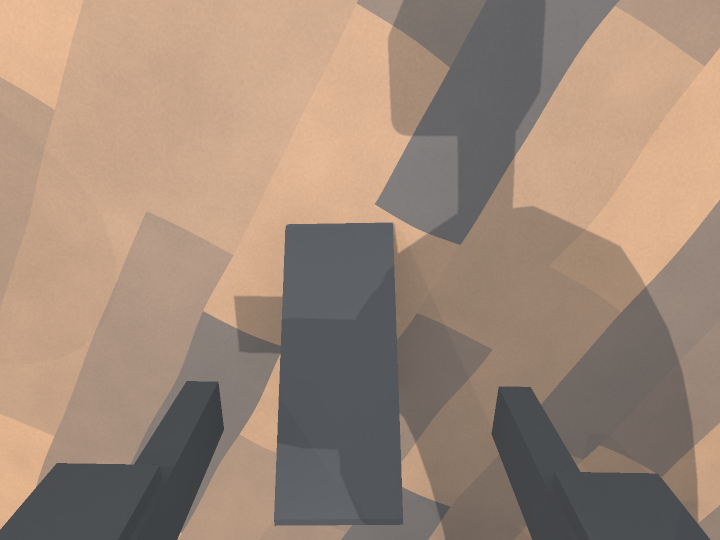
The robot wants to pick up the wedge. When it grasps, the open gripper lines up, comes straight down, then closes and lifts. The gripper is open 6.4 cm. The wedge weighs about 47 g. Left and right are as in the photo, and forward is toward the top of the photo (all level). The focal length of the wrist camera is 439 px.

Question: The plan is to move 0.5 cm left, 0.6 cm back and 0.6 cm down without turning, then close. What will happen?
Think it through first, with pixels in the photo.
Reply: Open fingertips: (212, 405) and (464, 410)
Their height above the table: 3.4 cm
Way in: clear.
The fingers overlap it by 0.4 cm from their tips.
Width at the pads: 3.0 cm
Once gripped, the pads press on it head-on.
Weight: about 47 g
Center of mass: (341, 372), 0.3 cm horizontally from the middle of where it's gripped
The pads can hold that.
Answer: It's held firmly, and lifts cleanly.
